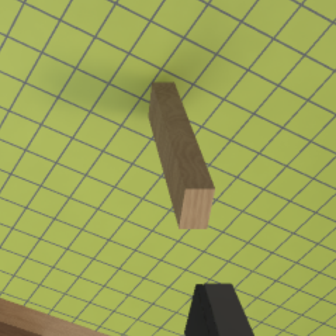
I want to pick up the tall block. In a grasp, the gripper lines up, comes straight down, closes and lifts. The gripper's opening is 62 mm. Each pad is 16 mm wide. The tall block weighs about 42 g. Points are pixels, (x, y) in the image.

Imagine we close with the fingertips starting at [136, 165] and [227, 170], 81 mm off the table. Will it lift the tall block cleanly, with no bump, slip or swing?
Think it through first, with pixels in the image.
Way in: clear.
The fingers overlap it by 46 mm from their tips.
Width at the pads: 18 mm
Once gripped, the pads press on it head-on.
Weight: about 42 g
Center of mass: [176, 147], 5 mm horizontally from the middle of where it's gripped
The pads can hold that.
Answer: Yes
